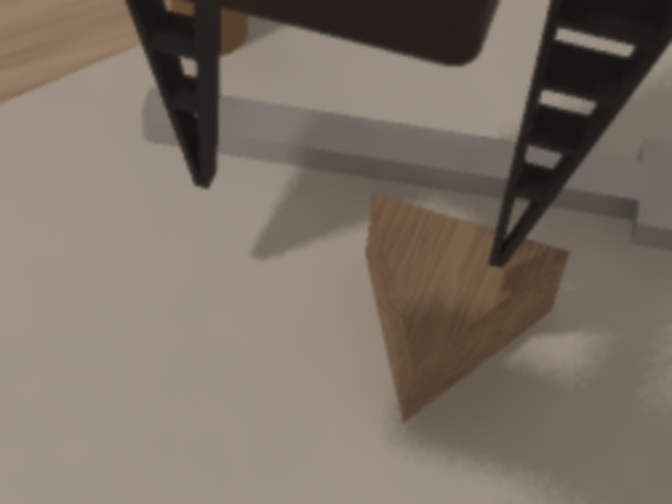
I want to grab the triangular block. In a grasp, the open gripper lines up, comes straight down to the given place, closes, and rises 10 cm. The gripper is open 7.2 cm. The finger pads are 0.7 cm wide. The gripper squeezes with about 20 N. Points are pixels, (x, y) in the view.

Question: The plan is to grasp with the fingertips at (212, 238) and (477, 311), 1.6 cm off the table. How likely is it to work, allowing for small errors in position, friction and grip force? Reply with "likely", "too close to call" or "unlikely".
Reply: unlikely
